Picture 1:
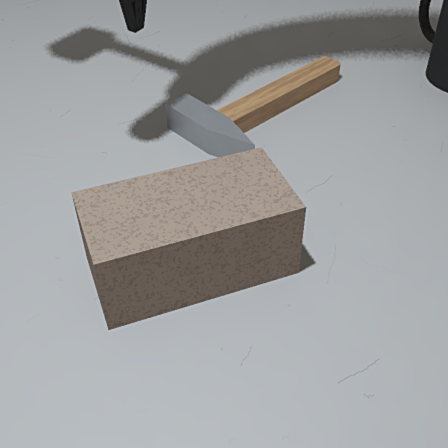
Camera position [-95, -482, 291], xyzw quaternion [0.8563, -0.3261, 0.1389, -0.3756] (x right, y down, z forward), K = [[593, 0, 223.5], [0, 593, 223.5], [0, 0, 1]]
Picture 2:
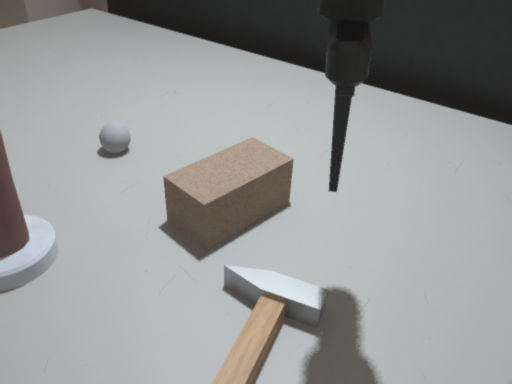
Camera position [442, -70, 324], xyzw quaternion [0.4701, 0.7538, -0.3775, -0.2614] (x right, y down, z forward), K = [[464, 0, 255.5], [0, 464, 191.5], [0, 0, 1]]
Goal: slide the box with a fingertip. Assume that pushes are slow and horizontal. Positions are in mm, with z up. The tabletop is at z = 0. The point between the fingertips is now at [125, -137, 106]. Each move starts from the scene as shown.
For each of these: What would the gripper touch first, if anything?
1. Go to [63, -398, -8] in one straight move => The box
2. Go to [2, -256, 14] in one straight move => The box
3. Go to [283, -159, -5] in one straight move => The hammer
